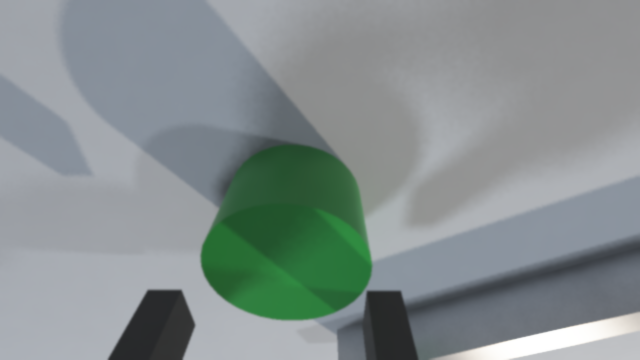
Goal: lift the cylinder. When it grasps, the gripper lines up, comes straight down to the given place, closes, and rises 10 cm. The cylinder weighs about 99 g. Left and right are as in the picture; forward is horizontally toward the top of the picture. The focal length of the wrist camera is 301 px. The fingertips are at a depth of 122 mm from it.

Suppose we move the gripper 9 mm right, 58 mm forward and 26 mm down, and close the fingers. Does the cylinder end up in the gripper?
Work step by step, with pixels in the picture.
Open fingertips: (201, 152) and (391, 152)
Their height above the table: 11 mm
Way in: clear.
The fingers overlap it by 29 mm from their tips.
They meet a corner or a slope.
That's too steep for friction to hold.
Answer: No.
